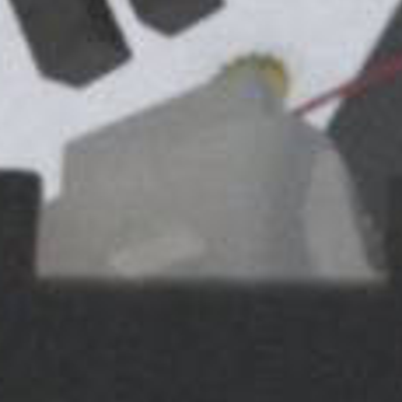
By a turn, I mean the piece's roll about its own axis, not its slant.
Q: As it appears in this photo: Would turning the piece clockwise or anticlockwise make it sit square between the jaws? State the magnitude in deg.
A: 25 degrees clockwise
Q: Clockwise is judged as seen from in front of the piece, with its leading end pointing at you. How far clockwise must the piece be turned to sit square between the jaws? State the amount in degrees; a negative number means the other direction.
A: -25
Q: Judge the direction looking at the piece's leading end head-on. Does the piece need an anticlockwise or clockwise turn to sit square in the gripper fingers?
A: Anticlockwise
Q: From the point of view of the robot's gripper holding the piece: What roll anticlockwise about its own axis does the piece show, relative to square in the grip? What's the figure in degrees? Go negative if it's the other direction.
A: 25
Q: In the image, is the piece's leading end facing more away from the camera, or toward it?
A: Away
